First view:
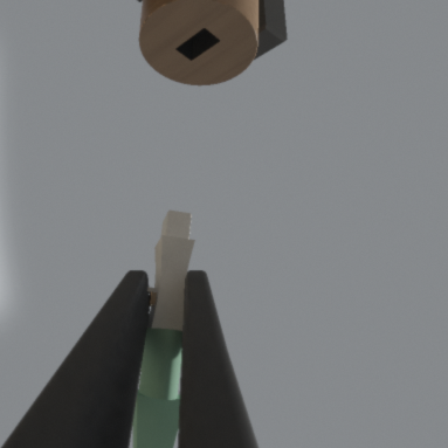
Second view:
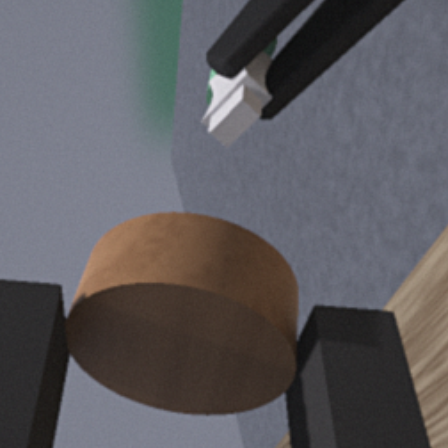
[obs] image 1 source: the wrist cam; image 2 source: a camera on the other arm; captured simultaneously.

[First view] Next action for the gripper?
Tilt the gripped insert's back end 3° right and 6° to the near side, pivoting on its tip. Twist it 33° clockwise, as seen from its back end. Shift the gripped insert 4 mm right and 2 mm to the near side. Then push it straight in.
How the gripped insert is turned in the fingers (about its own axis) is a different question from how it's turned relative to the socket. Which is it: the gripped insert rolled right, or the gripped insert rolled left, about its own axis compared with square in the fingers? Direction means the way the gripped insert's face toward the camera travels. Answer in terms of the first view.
right
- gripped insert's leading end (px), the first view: [176, 217]
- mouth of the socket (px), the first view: [197, 45]
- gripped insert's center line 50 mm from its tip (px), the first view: [159, 375]
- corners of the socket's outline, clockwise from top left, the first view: [174, 49], [204, 27], [221, 40], [191, 61]
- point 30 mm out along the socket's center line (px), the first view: [193, 121]
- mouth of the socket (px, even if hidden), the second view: [196, 289]
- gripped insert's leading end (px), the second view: [234, 124]
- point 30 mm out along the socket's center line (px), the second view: [216, 191]
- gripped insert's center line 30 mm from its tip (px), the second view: [239, 79]
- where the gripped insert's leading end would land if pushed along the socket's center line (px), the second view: [200, 302]
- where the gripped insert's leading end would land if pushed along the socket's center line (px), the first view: [187, 48]
